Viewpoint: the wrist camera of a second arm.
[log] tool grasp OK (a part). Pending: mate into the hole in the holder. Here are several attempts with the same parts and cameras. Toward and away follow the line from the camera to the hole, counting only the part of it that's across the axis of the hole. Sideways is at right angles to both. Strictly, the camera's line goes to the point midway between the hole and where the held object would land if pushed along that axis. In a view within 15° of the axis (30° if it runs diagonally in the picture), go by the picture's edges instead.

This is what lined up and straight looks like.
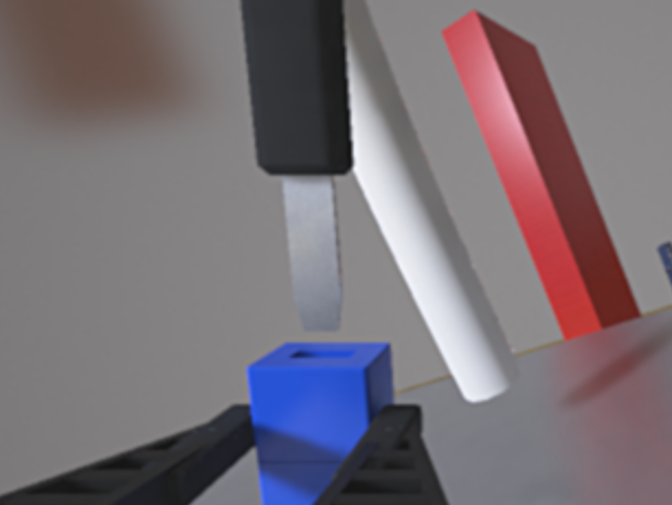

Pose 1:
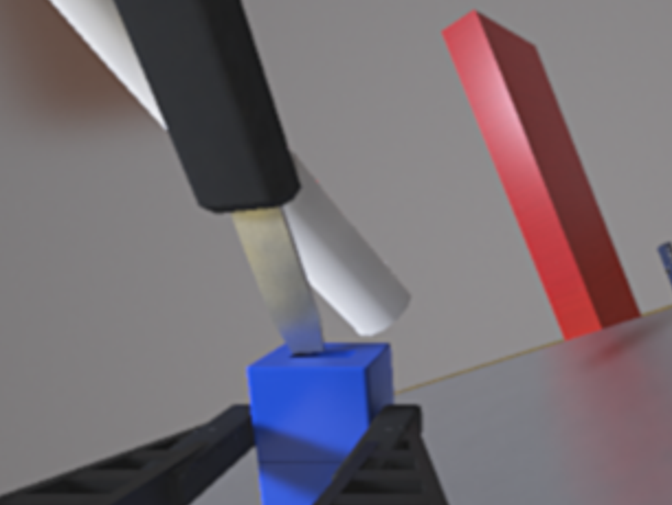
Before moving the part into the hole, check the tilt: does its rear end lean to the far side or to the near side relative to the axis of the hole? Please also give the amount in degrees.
Near side, 9.9°

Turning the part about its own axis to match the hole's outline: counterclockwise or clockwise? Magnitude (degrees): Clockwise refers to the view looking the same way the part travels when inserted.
Counterclockwise, 3.2°

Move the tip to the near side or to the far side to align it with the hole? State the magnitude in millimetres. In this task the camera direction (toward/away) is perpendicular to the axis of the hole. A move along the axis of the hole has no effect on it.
Near side, 1 mm

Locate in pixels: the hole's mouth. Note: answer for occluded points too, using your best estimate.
(323, 353)

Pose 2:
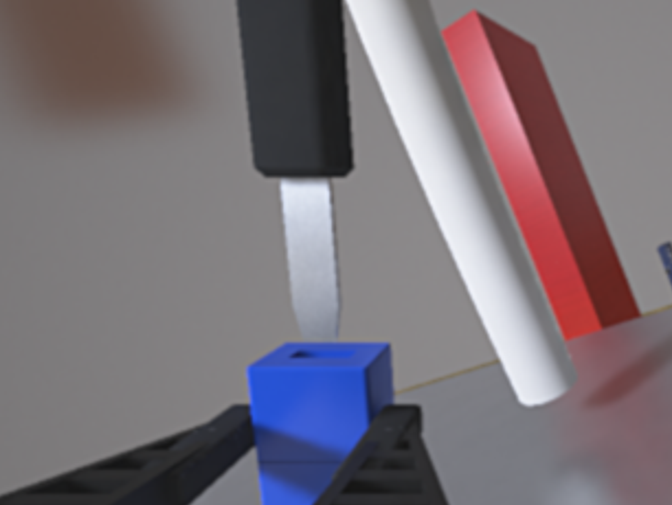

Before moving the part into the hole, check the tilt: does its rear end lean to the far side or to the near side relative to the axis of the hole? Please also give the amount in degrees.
0.0°

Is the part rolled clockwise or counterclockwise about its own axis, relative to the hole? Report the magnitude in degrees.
Clockwise, 8.4°

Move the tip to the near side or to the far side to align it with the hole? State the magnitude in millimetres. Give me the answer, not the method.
Far side, 6 mm

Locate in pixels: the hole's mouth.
(323, 353)

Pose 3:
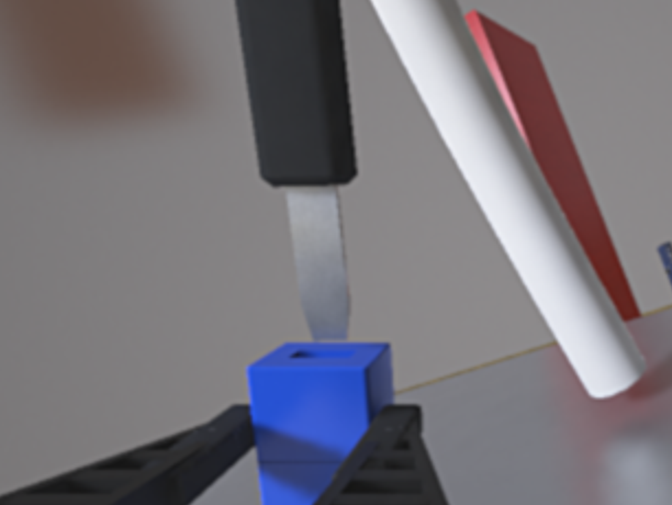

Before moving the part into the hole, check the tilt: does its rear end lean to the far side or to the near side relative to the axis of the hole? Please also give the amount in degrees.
Near side, 1.3°

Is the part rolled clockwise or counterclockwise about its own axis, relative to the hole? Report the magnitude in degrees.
Counterclockwise, 1.1°

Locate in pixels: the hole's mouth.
(323, 353)

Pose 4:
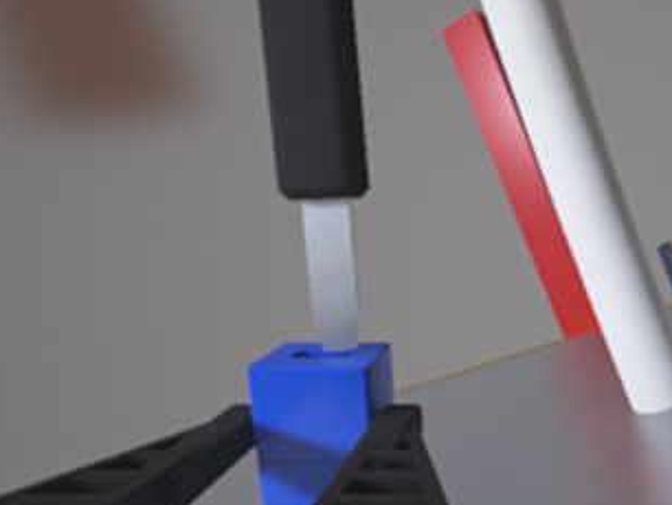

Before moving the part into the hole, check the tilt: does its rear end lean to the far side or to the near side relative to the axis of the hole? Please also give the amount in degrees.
Far side, 5.5°

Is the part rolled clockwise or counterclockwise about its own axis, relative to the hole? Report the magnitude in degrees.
Clockwise, 0.6°

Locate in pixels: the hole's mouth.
(323, 353)

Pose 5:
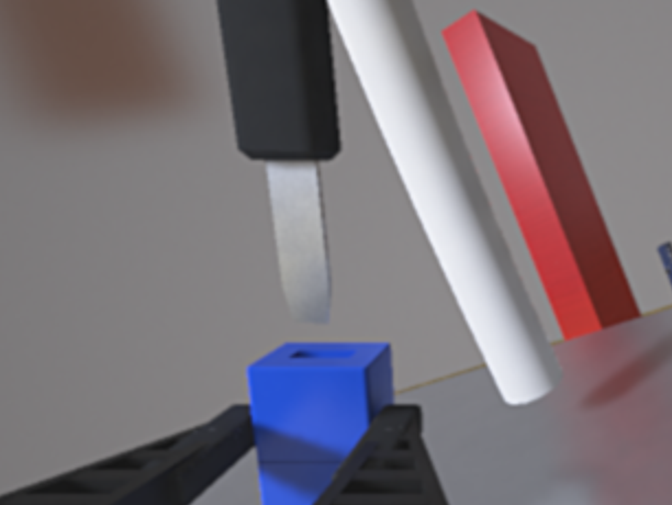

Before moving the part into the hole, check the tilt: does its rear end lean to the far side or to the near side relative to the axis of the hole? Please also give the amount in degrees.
Near side, 4.9°

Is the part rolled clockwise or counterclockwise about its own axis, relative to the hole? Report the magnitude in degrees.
Clockwise, 6.3°

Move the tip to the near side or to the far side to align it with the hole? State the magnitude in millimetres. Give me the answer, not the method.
Far side, 3 mm

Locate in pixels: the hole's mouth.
(323, 353)

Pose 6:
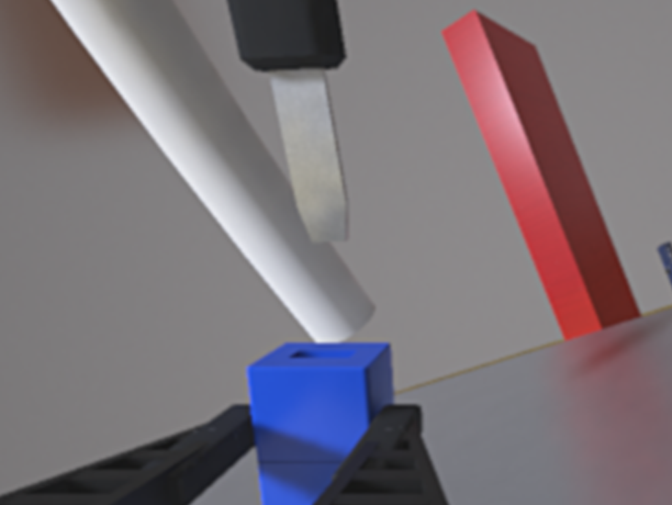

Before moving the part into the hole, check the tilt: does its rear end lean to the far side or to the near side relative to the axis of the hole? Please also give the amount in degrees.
Near side, 6.6°

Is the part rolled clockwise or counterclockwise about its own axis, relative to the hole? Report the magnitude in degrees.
Clockwise, 0.6°

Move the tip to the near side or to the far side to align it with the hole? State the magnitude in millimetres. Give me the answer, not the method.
Far side, 3 mm

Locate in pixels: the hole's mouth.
(323, 353)

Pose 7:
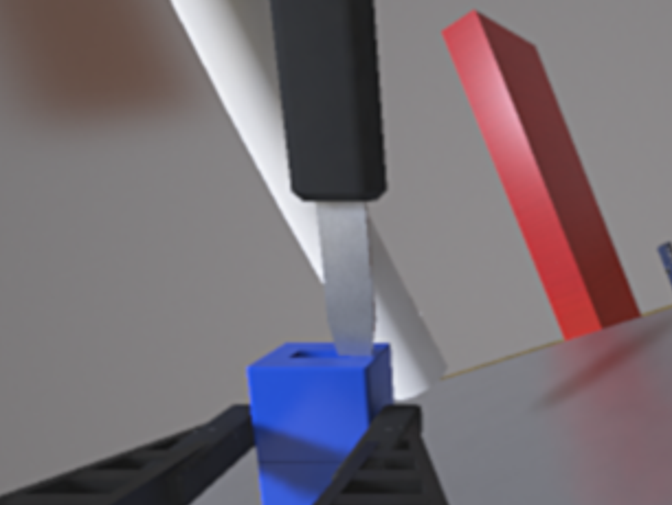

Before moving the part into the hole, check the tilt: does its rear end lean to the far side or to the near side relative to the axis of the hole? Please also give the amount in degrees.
Near side, 1.7°

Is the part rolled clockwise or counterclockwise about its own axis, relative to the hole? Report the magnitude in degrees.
Clockwise, 2.1°

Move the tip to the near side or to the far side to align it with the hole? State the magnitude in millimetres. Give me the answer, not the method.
Far side, 4 mm

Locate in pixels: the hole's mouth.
(323, 353)
